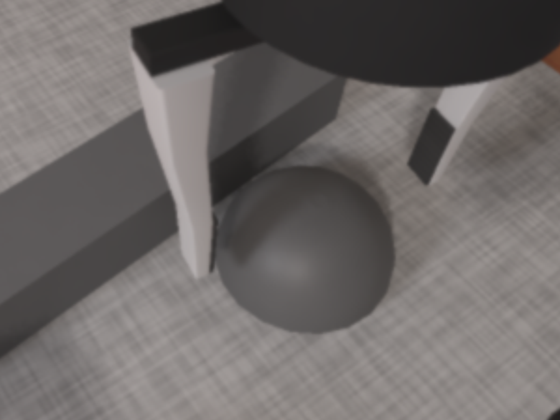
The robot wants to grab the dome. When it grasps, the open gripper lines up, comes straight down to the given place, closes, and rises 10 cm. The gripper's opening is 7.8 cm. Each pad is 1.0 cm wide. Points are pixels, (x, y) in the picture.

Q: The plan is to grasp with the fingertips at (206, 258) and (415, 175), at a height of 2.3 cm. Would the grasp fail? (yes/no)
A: yes
